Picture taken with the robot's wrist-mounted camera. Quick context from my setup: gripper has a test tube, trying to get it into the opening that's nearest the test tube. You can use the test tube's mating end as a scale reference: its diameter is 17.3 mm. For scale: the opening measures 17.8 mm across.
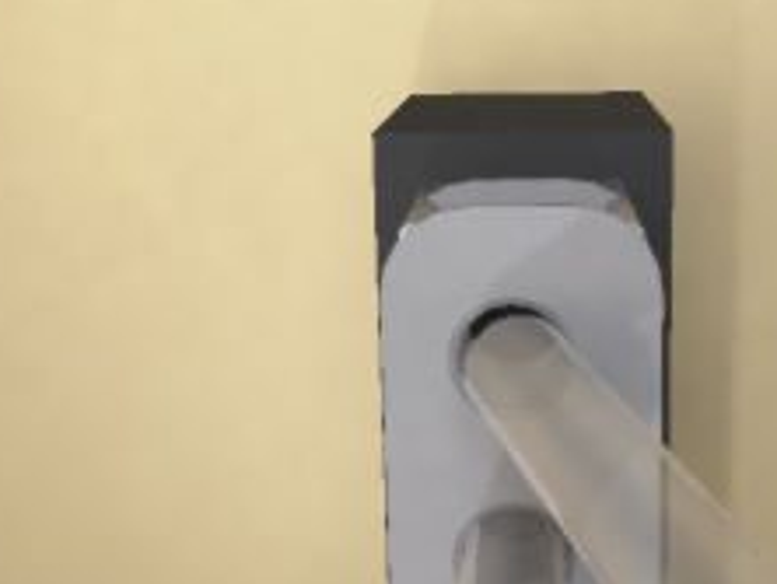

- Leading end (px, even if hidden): [514, 365]
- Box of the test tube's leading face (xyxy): [467, 318, 561, 411]
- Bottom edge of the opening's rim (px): [511, 412]
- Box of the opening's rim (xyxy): [457, 307, 565, 411]
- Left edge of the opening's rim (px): [456, 359]
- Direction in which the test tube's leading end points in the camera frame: [-0.29, -0.36, 0.89]
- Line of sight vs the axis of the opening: 15°
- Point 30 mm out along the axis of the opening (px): [507, 411]
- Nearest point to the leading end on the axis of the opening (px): [510, 374]
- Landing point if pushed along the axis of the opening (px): [515, 351]
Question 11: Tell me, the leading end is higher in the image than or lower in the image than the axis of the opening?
Higher
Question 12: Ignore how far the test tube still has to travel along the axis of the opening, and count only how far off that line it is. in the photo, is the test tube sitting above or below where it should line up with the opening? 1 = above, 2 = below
1
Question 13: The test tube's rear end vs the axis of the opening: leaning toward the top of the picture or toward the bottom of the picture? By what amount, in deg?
Down, 7°
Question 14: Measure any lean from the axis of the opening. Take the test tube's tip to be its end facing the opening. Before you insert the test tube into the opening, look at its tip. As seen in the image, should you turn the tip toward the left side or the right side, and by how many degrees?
The right side, 18 degrees
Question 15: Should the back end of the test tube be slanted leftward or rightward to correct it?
It should be slanted leftward.
